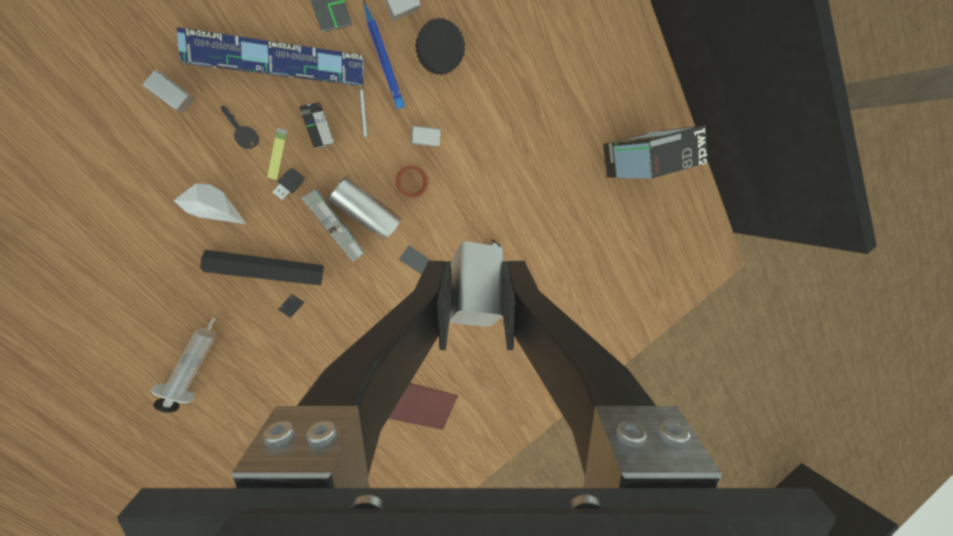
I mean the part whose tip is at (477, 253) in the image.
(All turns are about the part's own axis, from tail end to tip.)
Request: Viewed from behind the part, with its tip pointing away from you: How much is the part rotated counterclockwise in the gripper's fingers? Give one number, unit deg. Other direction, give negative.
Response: -16
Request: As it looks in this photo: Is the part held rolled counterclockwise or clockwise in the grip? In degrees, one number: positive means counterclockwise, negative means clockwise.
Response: -16
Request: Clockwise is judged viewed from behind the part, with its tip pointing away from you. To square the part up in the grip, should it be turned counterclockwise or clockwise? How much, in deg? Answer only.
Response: Counterclockwise, 16°
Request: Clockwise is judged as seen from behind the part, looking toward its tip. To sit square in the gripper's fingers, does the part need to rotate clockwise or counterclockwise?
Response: Counterclockwise
